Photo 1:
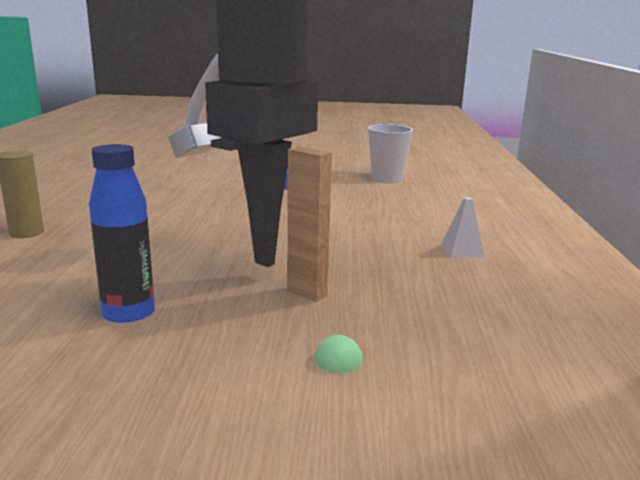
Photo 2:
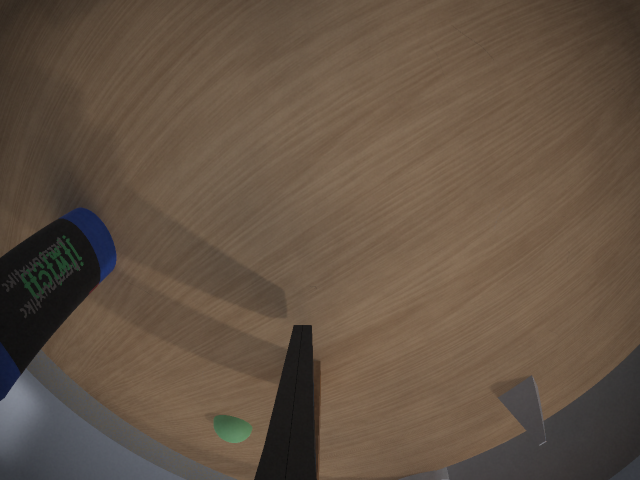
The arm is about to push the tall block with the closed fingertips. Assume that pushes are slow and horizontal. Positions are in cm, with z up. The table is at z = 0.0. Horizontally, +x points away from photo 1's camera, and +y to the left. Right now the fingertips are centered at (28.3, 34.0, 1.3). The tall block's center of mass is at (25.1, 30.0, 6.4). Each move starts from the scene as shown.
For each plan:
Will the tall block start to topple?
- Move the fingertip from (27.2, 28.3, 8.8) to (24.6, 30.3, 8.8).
Yes.
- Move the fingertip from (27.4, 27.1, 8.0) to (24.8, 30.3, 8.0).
Yes.
